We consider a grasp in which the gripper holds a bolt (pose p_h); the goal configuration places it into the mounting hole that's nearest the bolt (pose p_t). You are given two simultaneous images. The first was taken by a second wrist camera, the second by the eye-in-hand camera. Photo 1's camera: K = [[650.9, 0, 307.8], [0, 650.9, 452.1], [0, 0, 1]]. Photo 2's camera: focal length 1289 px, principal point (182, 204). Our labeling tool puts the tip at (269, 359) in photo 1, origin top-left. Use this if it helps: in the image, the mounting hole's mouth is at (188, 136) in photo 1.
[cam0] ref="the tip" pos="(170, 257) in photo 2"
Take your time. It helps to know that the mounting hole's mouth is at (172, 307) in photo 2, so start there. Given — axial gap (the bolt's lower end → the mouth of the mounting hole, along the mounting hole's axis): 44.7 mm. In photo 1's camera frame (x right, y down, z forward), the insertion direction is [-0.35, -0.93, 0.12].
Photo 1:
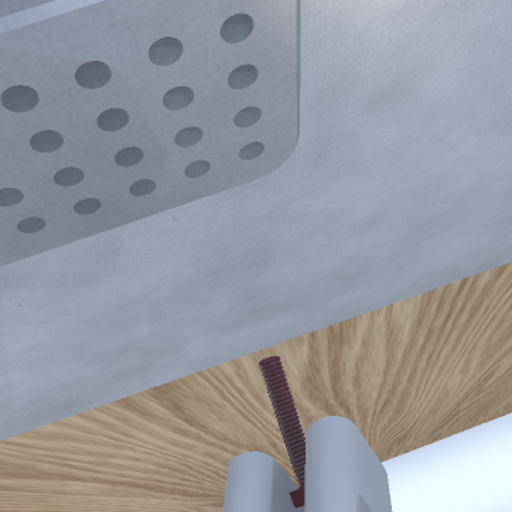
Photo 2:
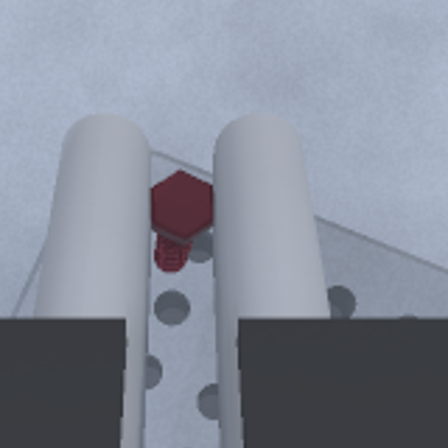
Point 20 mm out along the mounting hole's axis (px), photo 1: (225, 234)
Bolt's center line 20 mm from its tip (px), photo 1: (304, 470)
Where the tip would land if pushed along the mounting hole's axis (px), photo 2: (173, 318)
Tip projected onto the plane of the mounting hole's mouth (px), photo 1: (183, 133)
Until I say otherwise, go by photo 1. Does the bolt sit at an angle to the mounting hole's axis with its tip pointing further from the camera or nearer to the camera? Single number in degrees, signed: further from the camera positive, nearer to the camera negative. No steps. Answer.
-1.1
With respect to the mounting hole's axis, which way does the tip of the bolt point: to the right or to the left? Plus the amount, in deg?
Right, 3.0°
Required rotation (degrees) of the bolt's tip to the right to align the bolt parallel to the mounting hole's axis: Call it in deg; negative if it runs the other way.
-3.0
